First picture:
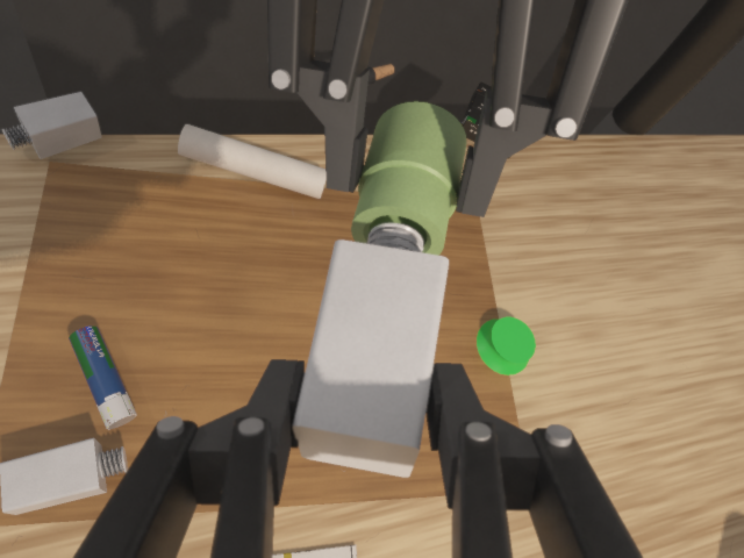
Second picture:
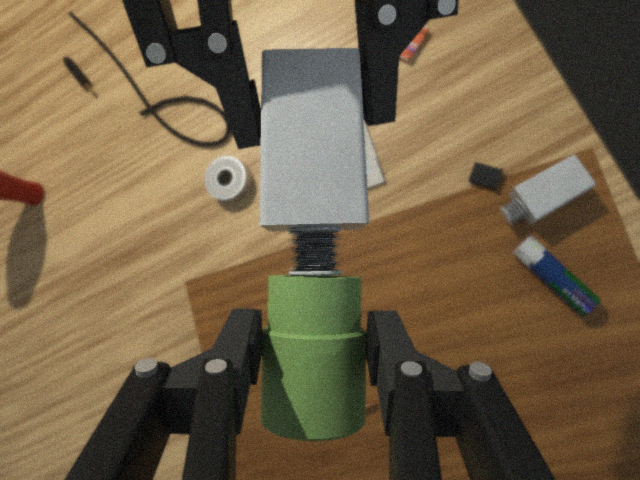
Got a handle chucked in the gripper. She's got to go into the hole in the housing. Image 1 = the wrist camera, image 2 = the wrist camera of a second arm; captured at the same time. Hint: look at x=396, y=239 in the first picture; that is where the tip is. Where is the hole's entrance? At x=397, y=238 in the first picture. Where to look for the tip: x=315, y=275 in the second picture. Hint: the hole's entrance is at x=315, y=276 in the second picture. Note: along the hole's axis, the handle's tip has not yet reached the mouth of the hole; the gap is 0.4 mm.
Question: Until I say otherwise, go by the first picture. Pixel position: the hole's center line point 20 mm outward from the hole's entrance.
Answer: x=382, y=298
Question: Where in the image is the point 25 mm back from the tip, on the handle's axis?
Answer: x=381, y=316
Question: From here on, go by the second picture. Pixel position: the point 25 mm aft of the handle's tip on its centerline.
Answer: x=313, y=188
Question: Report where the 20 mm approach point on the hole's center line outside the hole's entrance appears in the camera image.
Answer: x=316, y=206
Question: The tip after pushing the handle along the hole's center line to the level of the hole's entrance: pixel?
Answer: x=315, y=276
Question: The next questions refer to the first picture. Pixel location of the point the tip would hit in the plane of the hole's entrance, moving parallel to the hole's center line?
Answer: x=396, y=238
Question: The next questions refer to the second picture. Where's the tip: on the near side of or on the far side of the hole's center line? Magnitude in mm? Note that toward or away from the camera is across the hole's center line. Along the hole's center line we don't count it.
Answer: 0 mm
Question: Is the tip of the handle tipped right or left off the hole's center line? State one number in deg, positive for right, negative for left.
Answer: 2
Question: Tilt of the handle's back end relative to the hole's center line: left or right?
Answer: Left
